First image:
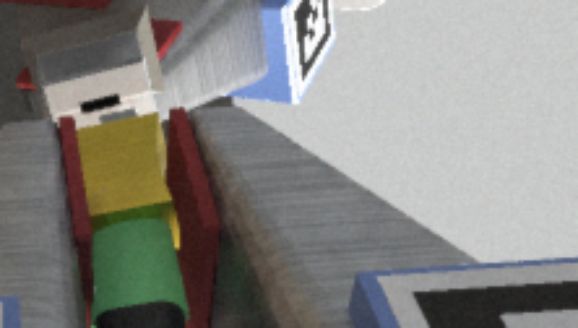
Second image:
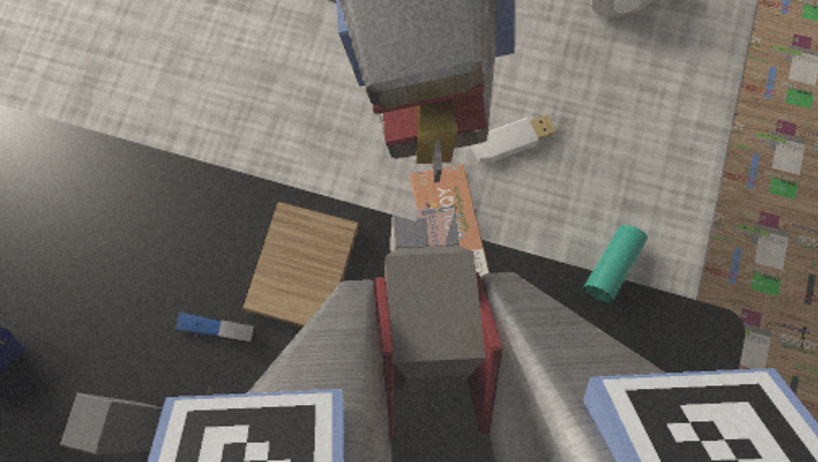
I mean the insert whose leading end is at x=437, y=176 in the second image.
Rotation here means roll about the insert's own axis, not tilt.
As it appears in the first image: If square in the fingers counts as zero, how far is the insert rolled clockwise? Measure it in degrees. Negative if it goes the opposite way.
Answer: -12.4
